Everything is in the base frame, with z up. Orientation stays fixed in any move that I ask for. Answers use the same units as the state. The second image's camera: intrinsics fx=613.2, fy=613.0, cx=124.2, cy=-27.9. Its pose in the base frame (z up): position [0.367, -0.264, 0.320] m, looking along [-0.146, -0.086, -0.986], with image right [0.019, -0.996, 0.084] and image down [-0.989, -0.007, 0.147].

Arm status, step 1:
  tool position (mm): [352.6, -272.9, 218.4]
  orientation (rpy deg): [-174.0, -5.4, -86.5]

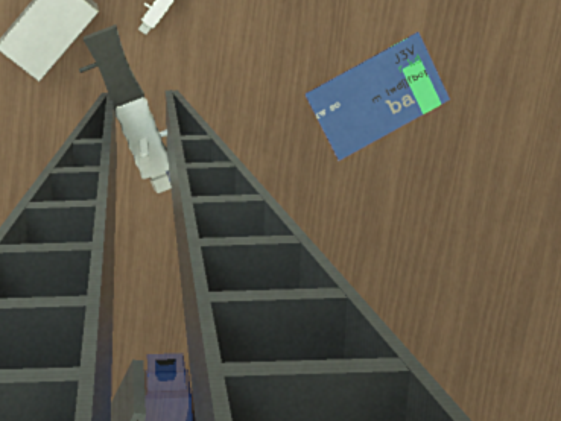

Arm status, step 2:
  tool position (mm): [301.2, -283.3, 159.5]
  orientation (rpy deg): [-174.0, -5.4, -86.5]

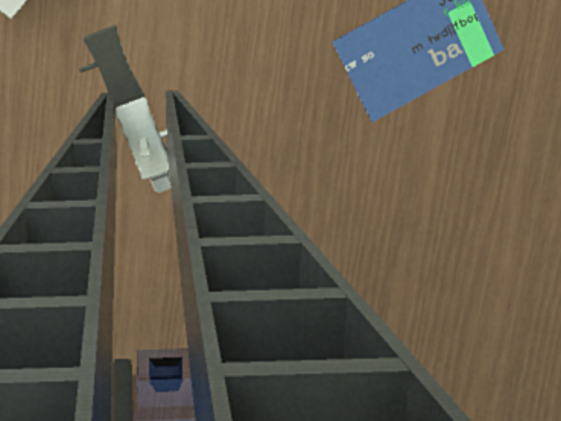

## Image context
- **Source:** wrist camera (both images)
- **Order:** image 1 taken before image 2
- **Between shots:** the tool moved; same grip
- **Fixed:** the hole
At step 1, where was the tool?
[352.6, -272.9, 218.4]
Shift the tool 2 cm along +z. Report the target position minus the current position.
[0.0, 0.0, 20.0]
